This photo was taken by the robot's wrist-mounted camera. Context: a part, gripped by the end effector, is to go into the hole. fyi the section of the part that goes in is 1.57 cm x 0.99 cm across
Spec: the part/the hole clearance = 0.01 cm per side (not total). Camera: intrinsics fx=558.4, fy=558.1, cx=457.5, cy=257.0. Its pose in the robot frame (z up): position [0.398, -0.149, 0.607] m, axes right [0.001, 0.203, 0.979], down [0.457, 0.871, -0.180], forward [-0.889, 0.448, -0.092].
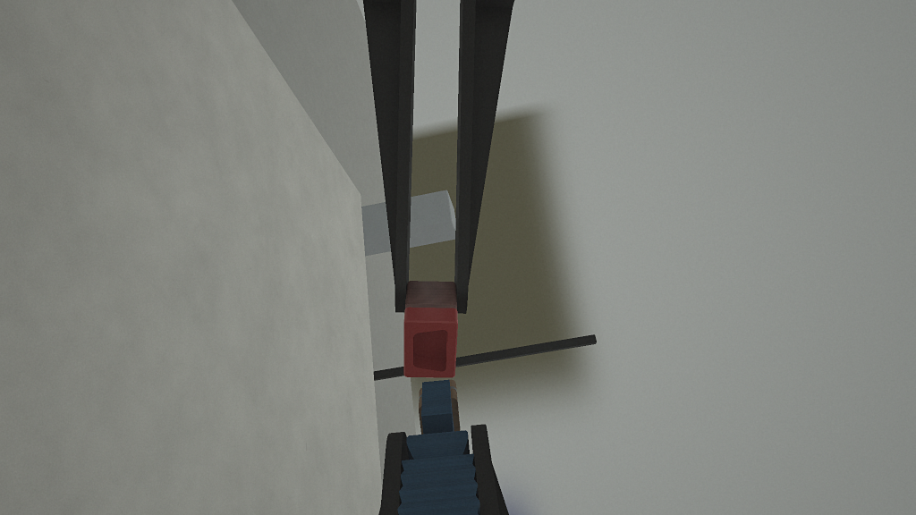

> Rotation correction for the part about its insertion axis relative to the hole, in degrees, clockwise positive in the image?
+7
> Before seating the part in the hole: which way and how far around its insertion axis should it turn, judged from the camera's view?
clockwise 7°
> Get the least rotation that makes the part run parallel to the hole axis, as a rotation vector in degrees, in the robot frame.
[0, 3, 10]
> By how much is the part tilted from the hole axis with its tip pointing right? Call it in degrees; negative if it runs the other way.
-1
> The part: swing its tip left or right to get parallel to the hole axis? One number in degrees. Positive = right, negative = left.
1
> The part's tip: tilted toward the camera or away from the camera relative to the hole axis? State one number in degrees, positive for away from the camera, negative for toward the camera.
10
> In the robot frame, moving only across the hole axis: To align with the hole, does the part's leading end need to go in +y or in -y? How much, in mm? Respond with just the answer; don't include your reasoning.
-y, 1.3 mm
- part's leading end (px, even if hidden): x=439, y=405
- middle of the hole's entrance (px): x=430, y=350
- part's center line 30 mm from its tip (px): x=441, y=485
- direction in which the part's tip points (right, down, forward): [-0.05, -0.33, 0.94]
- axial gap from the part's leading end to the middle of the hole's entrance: 21.7 mm
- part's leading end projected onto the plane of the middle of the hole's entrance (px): x=439, y=352
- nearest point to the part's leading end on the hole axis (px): x=429, y=403
